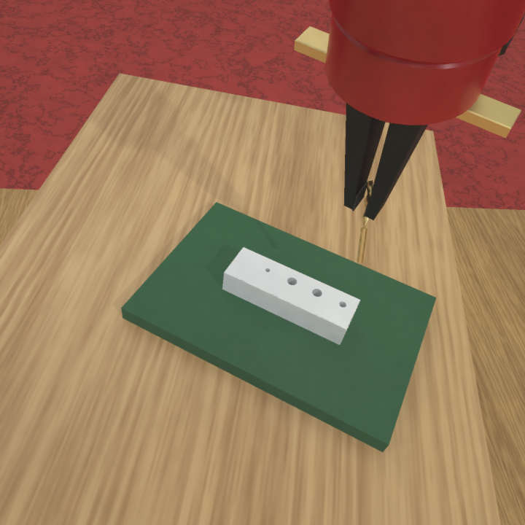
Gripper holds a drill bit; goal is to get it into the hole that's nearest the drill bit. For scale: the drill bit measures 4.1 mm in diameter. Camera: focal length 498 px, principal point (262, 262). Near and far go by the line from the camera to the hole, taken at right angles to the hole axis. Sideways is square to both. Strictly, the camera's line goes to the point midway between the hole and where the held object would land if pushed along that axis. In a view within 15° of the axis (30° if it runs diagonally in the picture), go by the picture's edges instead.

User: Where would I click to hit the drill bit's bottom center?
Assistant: (359, 262)
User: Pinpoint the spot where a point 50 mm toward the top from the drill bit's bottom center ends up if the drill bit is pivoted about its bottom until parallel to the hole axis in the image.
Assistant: (382, 205)
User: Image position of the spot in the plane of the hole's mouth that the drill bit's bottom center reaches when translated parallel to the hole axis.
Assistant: (342, 304)
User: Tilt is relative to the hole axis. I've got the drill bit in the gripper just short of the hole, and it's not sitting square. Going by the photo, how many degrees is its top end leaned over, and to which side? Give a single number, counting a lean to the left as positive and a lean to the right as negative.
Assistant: 13°
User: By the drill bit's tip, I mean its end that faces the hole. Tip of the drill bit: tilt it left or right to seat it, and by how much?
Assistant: Left by 13°
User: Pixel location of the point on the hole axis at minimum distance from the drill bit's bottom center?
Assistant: (359, 262)
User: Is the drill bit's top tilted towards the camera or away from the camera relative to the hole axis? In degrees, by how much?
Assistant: Away, 18 degrees
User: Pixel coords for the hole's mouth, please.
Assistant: (342, 304)
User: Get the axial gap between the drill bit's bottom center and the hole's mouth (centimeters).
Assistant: 4.6 cm
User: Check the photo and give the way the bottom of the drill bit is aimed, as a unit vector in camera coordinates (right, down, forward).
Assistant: [-0.03, 0.89, 0.46]
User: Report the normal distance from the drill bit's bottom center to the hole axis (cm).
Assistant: 0.0 cm
